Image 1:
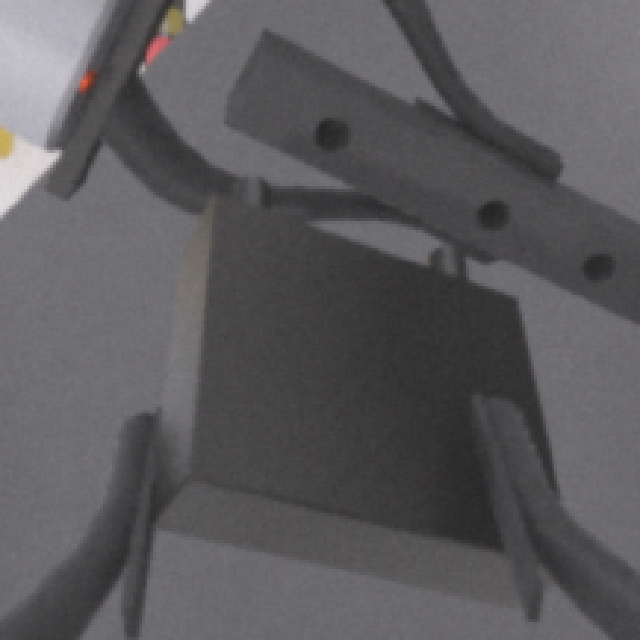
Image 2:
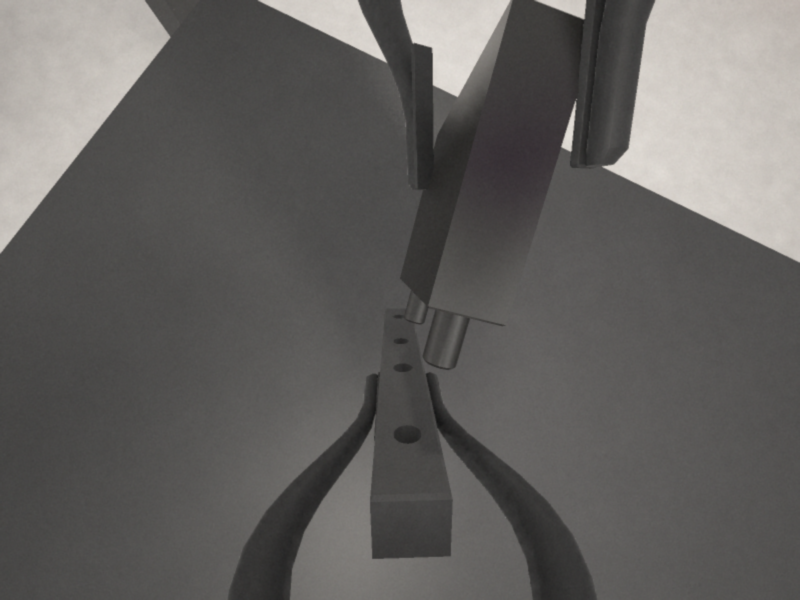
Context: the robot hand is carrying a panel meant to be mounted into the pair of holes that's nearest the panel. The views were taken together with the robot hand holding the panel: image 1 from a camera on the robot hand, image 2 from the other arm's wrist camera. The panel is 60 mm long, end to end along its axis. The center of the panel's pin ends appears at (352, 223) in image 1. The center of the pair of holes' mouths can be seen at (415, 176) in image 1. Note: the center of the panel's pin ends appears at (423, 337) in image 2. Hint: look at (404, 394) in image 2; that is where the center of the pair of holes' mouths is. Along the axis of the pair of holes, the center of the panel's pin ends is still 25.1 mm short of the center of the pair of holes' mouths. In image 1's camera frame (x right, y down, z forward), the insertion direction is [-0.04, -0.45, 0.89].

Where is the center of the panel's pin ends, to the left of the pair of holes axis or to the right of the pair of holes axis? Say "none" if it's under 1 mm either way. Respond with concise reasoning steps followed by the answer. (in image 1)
Leading end at (352, 223), pair of holes at (415, 176)
Gap along the axis ≈ 25.1 mm
Pushed straight in, it lands at (341, 163)
Its miss has a component of 68.1 px to the left
Scale that way ≈ 4.99 px/mm
Offset = 68.1 / 4.99 = 13.6 mm
Answer: left

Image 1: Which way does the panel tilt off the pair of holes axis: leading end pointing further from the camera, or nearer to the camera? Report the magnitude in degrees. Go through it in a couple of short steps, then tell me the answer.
If it were straight, the panel would be seen about 29° from end-on
It's seen about 45° from end-on
Its back end leans 45 - 29 = 16° further from the camera, so its leading end points nearer to the camera
Answer: nearer, 16°

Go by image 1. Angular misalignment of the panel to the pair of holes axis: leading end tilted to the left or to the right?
right

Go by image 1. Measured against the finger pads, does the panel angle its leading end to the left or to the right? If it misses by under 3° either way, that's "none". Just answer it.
none

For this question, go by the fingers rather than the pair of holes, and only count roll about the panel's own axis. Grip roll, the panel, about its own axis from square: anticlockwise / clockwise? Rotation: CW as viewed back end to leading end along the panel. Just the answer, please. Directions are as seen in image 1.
clockwise

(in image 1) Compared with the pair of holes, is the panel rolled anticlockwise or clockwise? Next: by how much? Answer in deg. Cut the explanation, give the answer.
anticlockwise, 3°

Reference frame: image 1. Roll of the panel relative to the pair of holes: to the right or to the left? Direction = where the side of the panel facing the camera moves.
left

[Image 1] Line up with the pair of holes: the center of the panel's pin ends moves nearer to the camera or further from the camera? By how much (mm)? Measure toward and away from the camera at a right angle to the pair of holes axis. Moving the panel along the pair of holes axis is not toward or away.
further, 6.9 mm

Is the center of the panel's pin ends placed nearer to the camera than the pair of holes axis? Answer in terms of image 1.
yes
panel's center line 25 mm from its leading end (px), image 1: (358, 336)
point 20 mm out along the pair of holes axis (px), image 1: (431, 223)
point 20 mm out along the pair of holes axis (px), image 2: (404, 336)
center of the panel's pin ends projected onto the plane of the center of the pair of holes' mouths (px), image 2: (422, 422)

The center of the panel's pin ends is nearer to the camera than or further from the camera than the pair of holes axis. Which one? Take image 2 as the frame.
nearer

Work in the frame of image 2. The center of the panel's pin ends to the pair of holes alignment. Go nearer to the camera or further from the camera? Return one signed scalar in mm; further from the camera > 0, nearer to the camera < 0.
14.3
